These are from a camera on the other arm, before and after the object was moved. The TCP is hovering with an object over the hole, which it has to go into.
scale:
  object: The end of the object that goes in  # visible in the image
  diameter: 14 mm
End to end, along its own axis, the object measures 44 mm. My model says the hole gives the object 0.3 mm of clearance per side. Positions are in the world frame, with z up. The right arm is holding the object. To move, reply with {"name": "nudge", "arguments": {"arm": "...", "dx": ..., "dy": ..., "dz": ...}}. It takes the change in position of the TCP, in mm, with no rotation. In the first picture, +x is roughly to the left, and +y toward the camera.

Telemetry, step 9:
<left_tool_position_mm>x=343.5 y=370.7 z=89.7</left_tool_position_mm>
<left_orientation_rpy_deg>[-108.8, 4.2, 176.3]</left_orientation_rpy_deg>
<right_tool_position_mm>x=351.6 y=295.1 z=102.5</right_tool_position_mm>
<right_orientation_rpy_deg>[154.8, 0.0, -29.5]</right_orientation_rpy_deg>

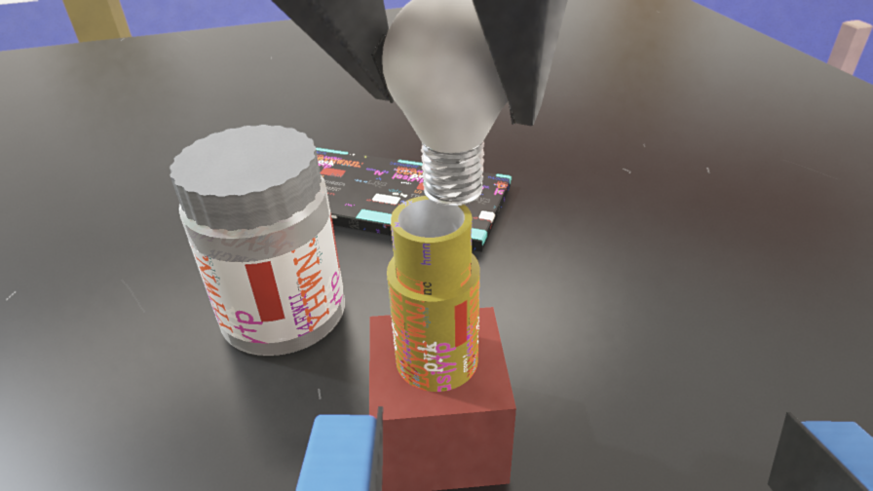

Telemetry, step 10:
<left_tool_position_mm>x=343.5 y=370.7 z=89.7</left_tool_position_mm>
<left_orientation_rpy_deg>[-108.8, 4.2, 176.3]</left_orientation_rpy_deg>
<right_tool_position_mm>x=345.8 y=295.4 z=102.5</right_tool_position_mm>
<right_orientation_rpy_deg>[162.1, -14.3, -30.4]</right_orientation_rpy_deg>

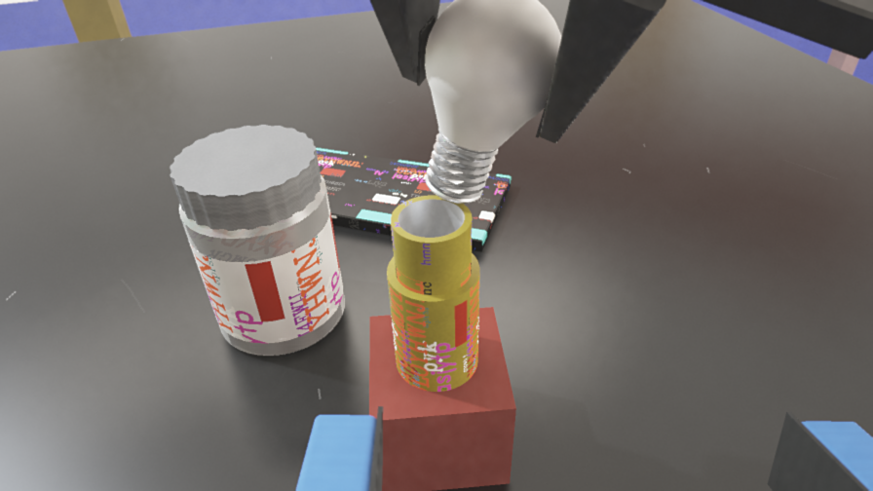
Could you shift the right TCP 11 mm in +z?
{"name": "nudge", "arguments": {"arm": "right", "dx": 0.0, "dy": 0.0, "dz": 11.0}}
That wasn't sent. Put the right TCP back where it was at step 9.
{"name": "nudge", "arguments": {"arm": "right", "dx": 5.8, "dy": -0.3, "dz": 0.0}}
